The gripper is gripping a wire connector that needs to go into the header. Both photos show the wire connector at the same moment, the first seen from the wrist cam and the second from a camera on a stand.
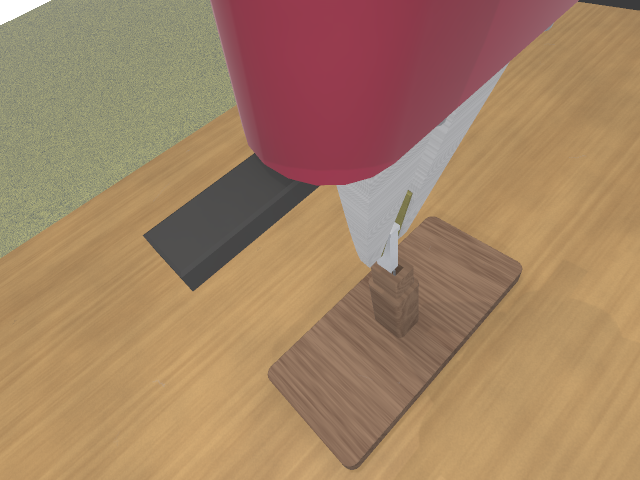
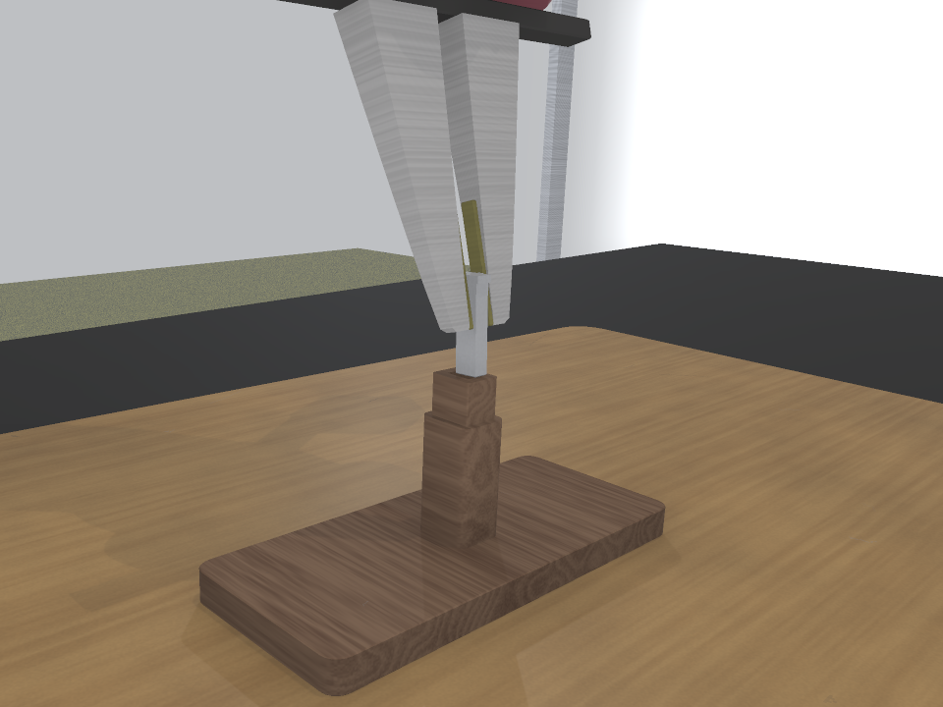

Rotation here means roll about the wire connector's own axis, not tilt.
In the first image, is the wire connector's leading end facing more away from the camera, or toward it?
away
